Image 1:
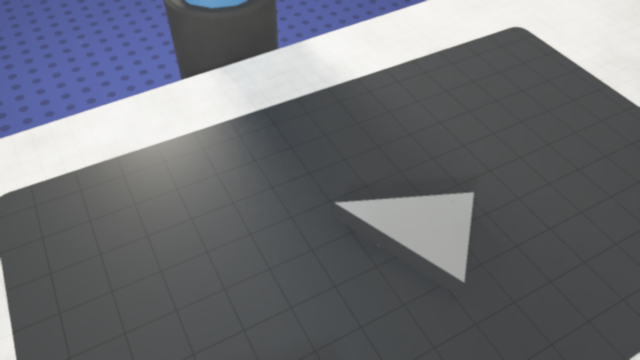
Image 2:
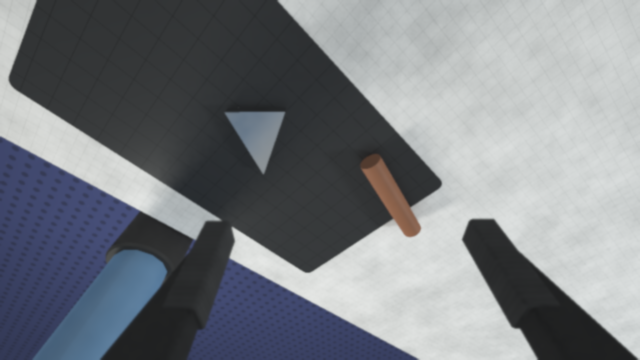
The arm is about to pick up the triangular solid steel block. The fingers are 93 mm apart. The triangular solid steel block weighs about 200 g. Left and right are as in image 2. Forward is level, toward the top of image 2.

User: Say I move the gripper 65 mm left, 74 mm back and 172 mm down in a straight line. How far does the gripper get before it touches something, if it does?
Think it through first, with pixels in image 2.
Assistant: Path of the gripper's tip: (348, 230) to (270, 166)
Height above the table: 185 mm to 13 mm
Nothing is in the way.
Answer: All the way
